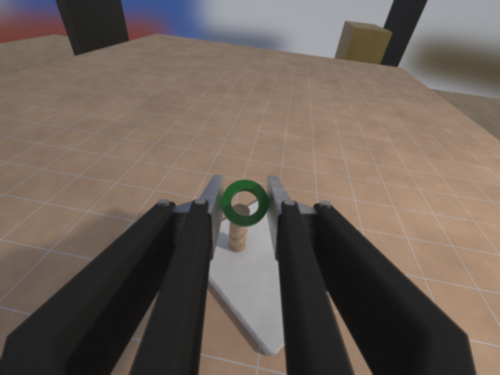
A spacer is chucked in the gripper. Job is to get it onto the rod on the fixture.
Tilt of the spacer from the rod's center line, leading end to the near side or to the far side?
Far side
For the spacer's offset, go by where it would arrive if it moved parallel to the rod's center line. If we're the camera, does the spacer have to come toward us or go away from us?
away from us
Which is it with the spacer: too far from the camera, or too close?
Too close to the camera, 8.7 mm.
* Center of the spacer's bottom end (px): [244, 204]
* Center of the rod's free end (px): [240, 209]
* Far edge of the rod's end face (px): [240, 203]
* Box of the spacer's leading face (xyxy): [221, 182, 267, 227]
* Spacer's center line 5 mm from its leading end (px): [245, 202]
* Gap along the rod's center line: 13.8 mm
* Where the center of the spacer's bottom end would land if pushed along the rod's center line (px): [243, 219]
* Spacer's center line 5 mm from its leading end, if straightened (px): [245, 198]
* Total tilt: 32.0 deg
